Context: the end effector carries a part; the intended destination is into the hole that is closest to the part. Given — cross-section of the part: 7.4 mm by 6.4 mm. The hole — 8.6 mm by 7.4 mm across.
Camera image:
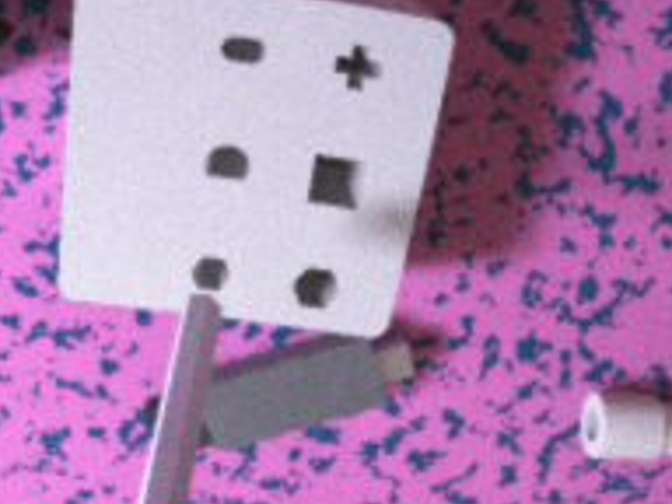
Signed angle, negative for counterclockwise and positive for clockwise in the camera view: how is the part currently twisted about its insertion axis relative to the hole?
-16°

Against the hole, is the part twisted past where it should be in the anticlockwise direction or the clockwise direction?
anticlockwise

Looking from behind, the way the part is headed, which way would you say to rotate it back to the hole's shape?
Clockwise.

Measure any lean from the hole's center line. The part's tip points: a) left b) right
b

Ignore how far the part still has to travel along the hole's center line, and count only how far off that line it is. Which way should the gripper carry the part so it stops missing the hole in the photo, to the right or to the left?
It should carry it to the right.

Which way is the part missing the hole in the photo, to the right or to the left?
It's missing it to the left.

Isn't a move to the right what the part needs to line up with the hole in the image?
Yes

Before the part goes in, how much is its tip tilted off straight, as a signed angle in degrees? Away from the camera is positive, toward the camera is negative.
-10°

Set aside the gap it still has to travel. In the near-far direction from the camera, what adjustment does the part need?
Move it farther from the camera.
